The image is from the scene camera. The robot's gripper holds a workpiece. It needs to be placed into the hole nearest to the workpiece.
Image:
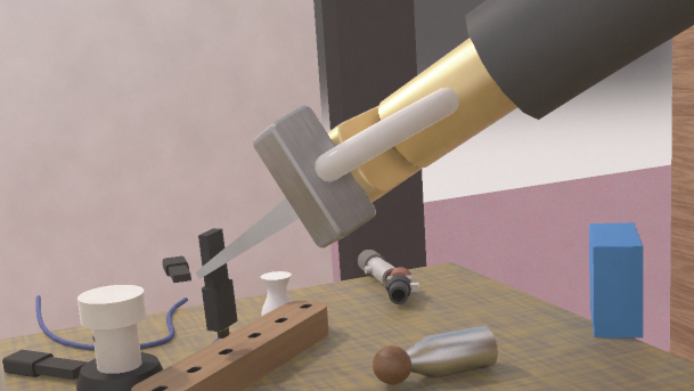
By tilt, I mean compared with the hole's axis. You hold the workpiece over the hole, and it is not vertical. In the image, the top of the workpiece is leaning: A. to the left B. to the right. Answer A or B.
A

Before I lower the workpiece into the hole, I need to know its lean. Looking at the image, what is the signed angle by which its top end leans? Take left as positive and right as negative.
2°

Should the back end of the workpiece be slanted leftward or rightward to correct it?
It should be slanted rightward.
